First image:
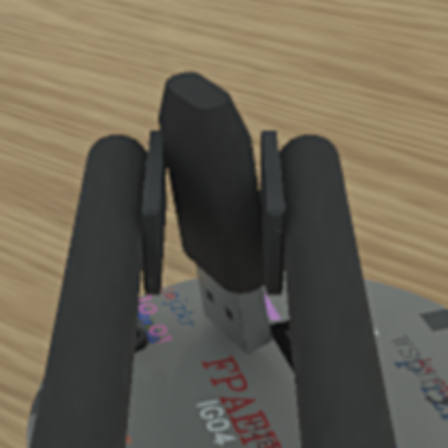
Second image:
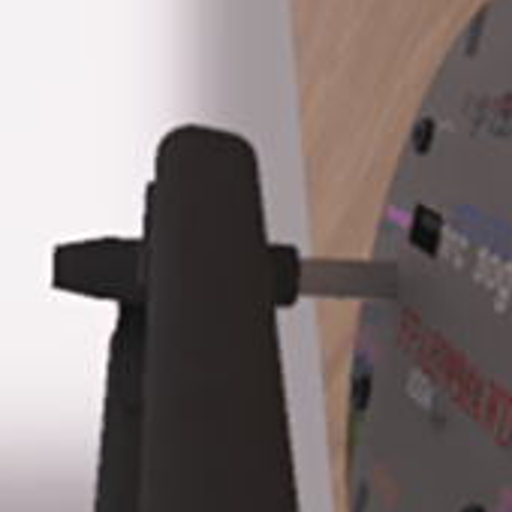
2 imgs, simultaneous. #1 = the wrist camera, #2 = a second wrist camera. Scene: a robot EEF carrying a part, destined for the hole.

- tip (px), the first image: [237, 328]
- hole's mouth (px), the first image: [295, 346]
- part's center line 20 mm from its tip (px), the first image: [218, 217]
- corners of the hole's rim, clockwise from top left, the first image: [264, 324], [295, 318], [328, 369], [295, 376]
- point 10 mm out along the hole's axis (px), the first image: [298, 290]
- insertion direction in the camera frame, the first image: [-0.01, 0.89, 0.45]
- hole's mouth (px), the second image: [425, 229]
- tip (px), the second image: [385, 281]
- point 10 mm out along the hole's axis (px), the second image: [344, 212]
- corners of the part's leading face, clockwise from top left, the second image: [374, 264], [398, 261], [397, 299], [373, 300]
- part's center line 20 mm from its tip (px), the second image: [222, 274]
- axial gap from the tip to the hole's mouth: 2.1 mm
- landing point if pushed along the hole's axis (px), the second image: [401, 284]
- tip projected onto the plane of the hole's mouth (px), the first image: [237, 340]
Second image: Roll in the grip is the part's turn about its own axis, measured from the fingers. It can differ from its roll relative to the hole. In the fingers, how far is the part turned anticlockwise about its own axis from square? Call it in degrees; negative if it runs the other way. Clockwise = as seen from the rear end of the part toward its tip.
+31.7
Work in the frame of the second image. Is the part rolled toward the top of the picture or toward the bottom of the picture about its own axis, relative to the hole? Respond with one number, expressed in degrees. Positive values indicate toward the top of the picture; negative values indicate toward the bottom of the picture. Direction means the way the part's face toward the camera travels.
+13.2
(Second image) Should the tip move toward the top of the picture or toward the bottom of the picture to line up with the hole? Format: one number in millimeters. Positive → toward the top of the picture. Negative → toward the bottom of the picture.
+7.1
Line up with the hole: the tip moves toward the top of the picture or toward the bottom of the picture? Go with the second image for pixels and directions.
up
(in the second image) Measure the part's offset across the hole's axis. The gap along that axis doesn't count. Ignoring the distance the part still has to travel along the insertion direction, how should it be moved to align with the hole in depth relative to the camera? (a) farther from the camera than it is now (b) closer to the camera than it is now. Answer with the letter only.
b
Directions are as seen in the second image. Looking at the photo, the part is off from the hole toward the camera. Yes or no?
No
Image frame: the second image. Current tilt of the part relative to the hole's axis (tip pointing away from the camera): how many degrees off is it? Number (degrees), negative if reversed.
-1.8
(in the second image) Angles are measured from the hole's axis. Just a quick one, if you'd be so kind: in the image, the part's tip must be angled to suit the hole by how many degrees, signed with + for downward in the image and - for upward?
+8.8°
